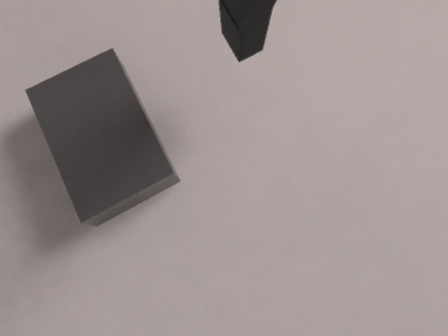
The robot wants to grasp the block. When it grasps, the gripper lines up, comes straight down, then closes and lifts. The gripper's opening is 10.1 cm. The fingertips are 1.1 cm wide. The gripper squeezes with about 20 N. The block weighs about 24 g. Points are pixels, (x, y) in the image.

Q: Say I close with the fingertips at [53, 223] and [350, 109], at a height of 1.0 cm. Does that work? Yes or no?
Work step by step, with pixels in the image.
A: Way in: clear.
The fingers overlap it by 0.9 cm from their tips.
They meet a corner or a slope.
That's too steep for friction to hold.
Answer: No
